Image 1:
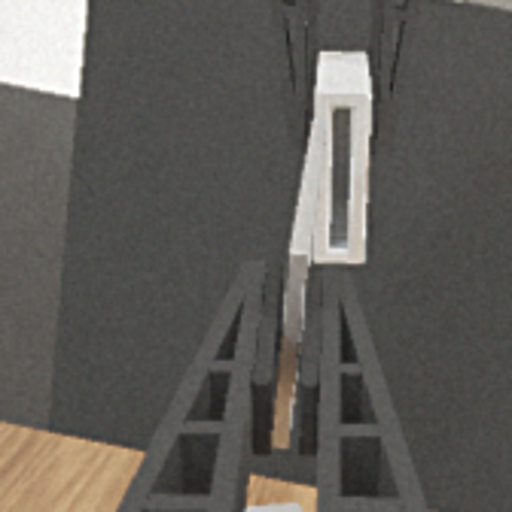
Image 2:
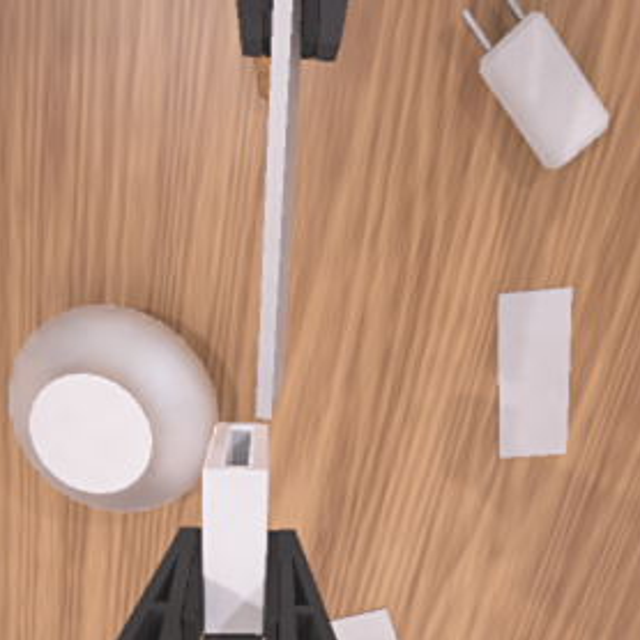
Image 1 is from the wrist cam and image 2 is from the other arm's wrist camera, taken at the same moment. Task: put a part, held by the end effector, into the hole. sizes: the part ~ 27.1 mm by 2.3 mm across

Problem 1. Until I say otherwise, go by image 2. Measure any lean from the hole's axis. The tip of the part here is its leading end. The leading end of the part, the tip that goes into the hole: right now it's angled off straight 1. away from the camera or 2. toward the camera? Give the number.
1

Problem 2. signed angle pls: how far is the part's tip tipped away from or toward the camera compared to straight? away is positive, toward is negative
+4°

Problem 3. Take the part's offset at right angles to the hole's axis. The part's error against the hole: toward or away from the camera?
Toward

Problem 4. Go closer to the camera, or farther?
Farther.

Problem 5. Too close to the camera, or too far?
Too close.

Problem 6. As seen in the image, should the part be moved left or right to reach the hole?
Left
